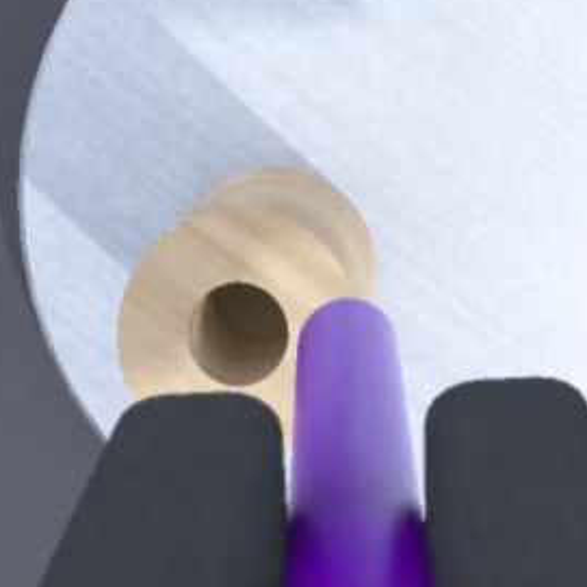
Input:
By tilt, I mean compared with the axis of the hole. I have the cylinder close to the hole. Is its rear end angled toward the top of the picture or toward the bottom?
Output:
Bottom
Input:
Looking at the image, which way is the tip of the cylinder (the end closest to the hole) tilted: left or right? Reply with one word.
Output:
left
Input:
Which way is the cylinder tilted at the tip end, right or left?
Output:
Left
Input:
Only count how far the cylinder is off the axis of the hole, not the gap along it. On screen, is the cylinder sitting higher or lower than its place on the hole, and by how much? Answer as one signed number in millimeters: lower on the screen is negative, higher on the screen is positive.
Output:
+2 mm
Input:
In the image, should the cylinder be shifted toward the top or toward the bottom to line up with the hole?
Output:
Toward the bottom
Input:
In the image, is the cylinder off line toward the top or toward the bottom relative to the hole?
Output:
Toward the top
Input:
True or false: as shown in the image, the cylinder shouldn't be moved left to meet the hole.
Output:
False
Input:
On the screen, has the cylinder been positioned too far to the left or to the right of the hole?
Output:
It has been positioned too far to the right.
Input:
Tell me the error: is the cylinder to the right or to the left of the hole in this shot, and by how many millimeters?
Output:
To the right, 8 millimeters
